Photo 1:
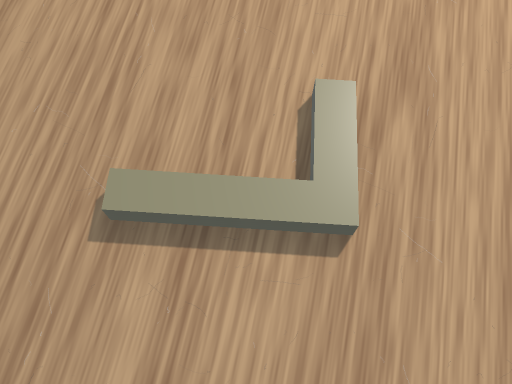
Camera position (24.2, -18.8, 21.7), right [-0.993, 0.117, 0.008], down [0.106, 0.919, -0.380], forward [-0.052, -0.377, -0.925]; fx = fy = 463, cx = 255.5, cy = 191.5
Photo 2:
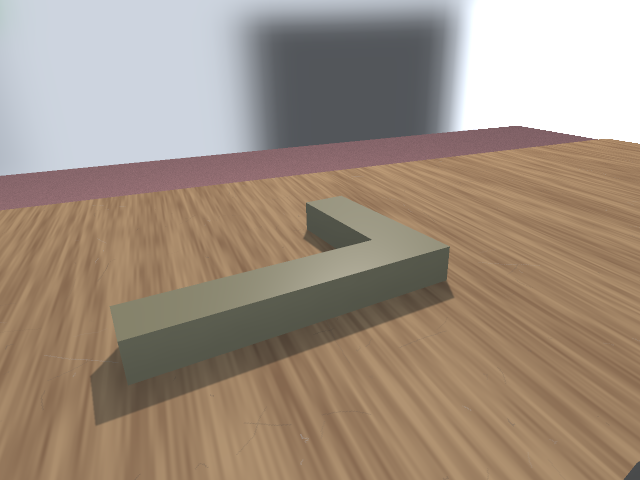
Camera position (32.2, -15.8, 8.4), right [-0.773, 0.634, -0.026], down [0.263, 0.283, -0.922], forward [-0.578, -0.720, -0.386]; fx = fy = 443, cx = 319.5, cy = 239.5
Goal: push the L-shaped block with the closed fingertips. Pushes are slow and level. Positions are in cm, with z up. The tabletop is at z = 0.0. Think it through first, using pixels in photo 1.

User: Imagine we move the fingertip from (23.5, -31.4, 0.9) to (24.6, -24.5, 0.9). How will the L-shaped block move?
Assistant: Center of mass: (266, 179)
Path: (236, 120) to (229, 251)
Looking along the push, its line passes 1.7 cm right of the center of mass.
Pushing on the right turns it counterclockwise.
Answer: It slides, and turns counterclockwise by about 30° (seen from above).
